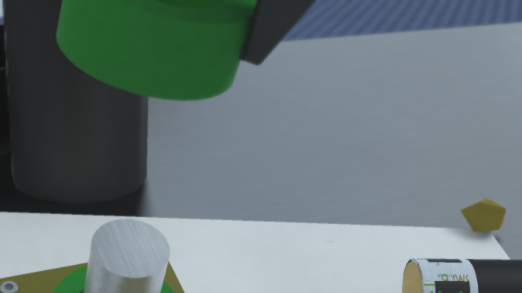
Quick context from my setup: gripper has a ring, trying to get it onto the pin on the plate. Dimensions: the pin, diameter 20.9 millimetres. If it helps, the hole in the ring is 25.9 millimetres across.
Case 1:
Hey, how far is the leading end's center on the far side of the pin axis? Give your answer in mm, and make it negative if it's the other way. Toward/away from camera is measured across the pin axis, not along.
3.5
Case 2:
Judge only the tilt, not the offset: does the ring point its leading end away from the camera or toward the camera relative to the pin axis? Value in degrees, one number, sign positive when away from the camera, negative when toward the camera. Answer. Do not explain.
-10
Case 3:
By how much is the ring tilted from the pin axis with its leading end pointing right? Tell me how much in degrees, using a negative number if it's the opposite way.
-4
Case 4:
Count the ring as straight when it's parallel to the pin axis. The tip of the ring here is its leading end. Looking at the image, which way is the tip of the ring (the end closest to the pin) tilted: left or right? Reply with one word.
left
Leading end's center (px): [146, 54]
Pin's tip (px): [130, 247]
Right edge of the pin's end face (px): [169, 254]
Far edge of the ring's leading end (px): [153, 20]
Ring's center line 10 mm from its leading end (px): [157, 11]
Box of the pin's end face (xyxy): [91, 218, 169, 277]
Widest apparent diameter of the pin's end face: 79 px
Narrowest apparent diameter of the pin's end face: 58 px
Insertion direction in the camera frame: [-0.17, 0.70, 0.70]
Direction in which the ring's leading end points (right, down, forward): [-0.25, 0.79, 0.57]
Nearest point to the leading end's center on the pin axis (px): [167, 68]
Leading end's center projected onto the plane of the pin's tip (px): [114, 234]
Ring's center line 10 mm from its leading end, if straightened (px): [153, 14]
